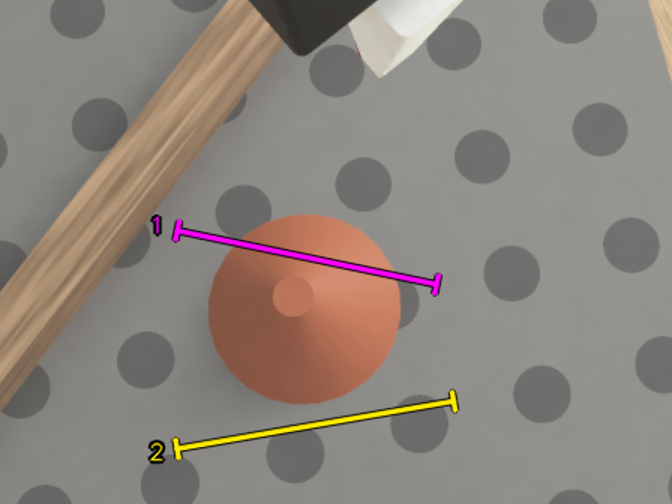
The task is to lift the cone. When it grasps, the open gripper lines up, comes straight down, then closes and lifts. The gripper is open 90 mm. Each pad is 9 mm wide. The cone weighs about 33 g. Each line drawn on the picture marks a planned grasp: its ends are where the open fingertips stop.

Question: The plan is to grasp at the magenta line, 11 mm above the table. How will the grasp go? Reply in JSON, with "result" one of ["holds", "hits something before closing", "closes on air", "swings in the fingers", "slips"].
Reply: {"result": "slips"}
